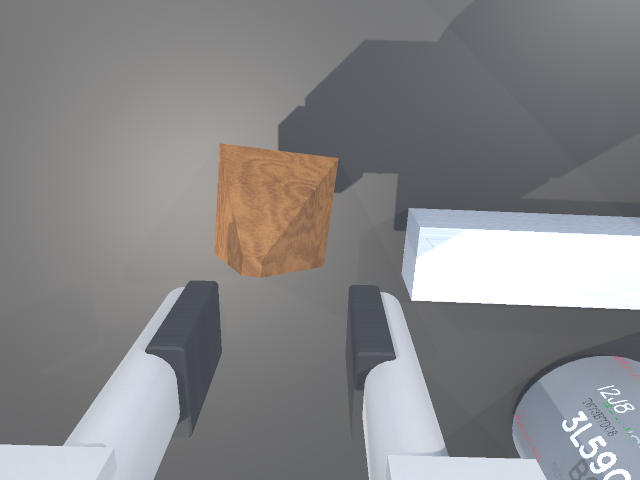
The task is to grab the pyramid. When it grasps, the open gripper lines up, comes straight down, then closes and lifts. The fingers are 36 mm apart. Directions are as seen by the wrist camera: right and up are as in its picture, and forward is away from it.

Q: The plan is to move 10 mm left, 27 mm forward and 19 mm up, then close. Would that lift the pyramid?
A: Yes.

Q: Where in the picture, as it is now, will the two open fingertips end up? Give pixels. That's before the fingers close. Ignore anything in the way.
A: (208, 249) and (313, 252)

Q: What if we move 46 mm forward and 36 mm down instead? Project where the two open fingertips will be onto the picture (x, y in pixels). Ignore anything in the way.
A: (245, 391) and (340, 394)

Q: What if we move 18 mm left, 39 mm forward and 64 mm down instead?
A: (194, 473) and (292, 476)

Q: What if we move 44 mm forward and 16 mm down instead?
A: (245, 341) and (340, 343)

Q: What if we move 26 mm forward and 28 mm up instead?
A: (236, 224) and (342, 226)
